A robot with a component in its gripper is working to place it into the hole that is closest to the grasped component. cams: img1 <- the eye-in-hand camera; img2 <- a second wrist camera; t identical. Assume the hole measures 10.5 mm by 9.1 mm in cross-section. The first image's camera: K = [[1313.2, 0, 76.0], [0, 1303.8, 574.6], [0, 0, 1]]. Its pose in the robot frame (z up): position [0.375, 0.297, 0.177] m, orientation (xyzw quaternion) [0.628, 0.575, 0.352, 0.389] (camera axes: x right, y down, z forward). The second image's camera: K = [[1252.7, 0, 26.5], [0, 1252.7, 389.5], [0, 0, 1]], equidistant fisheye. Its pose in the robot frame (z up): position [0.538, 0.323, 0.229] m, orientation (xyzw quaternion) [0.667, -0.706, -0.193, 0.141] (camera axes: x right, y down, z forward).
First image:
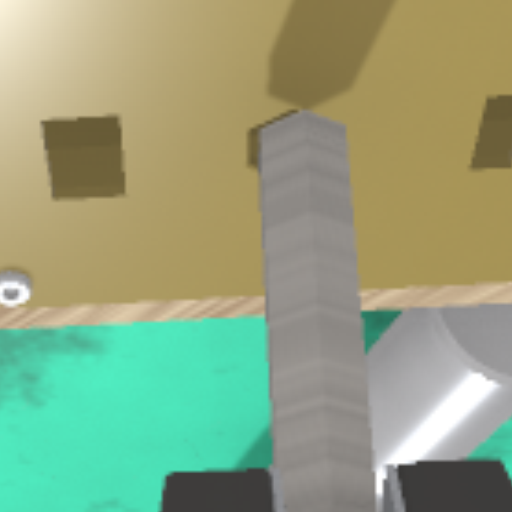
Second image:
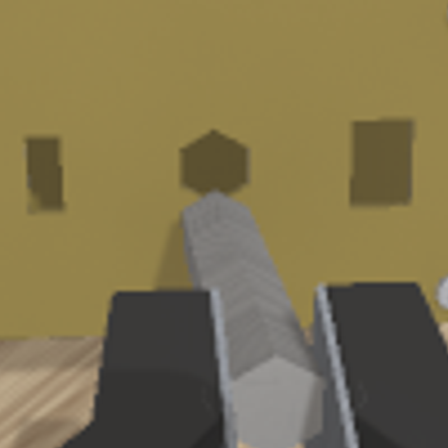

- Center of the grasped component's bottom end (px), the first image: (301, 144)
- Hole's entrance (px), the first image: (289, 146)
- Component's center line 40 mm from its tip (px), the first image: (323, 476)
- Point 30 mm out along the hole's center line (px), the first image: (309, 363)
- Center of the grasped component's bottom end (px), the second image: (215, 227)
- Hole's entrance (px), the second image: (214, 168)
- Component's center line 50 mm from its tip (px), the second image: (265, 376)
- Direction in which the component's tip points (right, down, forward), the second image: [0.04, -0.41, 0.91]
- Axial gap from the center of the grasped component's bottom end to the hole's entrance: 6 mm
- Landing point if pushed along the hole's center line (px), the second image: (212, 212)
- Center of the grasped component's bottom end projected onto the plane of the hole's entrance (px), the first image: (297, 103)
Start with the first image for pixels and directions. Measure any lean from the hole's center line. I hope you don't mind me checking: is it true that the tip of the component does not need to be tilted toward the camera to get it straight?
Yes
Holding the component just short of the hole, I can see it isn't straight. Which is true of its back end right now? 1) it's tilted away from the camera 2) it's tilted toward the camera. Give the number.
1
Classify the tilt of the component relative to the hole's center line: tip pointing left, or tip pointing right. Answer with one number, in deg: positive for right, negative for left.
1.4
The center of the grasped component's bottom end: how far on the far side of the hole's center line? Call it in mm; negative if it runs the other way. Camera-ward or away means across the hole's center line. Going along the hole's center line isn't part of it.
-6
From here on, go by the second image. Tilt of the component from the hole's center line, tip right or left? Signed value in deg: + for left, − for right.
1.7
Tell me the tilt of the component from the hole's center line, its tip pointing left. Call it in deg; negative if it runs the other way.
1.7
